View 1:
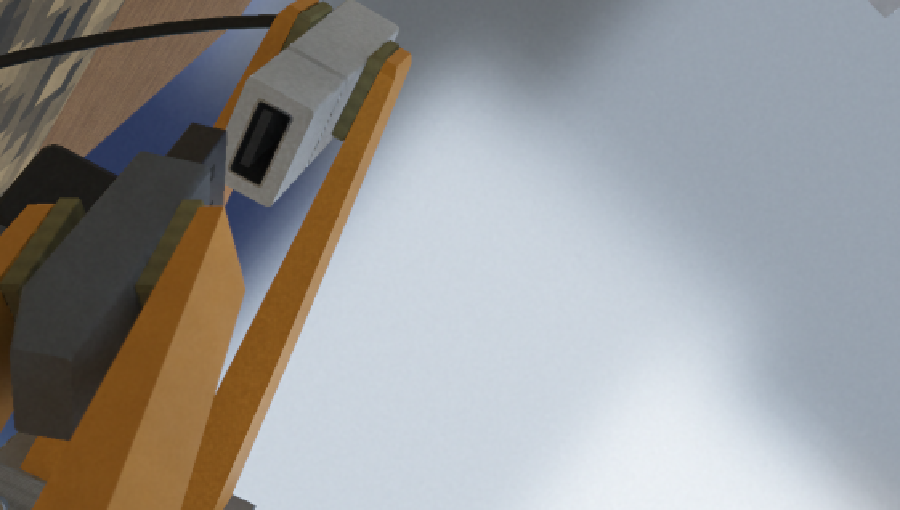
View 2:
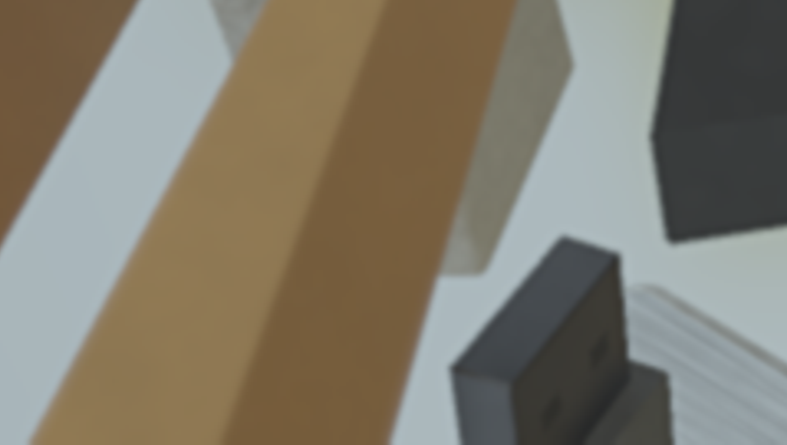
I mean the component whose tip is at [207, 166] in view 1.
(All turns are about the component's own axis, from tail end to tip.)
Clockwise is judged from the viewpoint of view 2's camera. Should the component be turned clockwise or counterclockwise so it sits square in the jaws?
Clockwise
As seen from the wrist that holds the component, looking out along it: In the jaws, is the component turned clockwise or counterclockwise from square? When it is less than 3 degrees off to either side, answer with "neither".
Clockwise
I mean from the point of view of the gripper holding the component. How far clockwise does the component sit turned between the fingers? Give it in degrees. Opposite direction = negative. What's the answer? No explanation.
+12.8
